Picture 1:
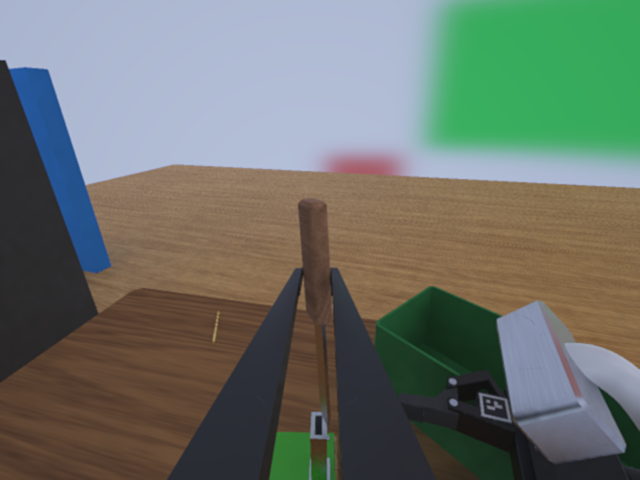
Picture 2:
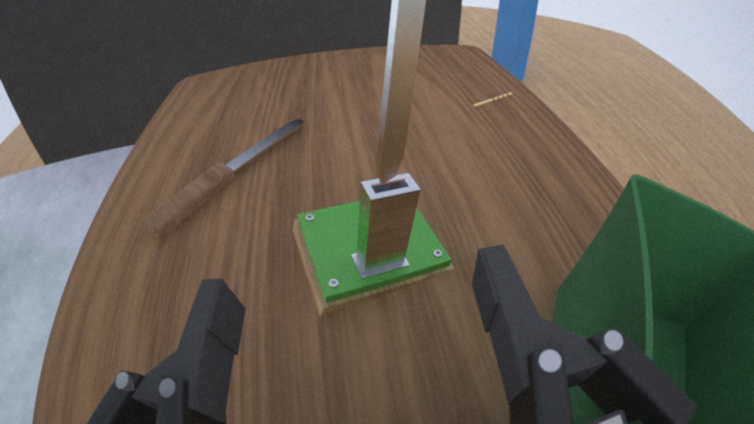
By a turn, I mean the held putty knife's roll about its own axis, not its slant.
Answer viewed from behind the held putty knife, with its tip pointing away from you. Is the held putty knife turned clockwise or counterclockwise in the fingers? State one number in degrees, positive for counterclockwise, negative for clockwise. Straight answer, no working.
+24
